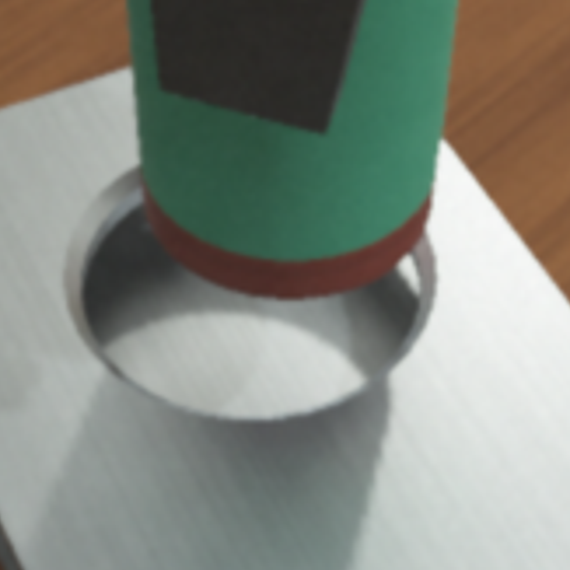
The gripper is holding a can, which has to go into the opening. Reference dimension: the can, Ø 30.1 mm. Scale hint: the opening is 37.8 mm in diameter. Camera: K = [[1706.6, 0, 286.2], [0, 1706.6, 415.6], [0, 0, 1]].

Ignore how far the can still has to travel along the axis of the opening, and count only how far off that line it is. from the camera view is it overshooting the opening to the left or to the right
to the right
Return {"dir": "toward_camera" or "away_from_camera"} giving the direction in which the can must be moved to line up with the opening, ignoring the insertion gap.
{"dir": "away_from_camera"}
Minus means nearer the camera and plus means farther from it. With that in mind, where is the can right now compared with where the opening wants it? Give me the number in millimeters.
-1.2 mm
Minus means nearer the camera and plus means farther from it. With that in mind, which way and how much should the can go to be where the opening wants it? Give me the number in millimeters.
+1.2 mm
